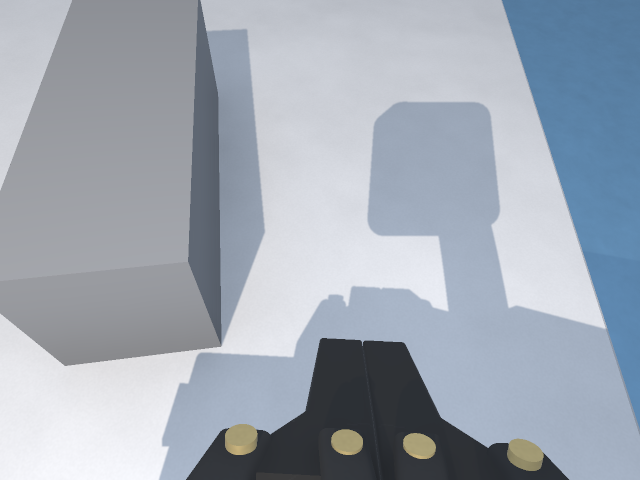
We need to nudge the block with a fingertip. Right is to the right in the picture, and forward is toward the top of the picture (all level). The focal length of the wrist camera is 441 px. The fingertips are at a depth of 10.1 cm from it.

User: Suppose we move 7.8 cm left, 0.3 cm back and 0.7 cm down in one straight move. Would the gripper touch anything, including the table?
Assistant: No.
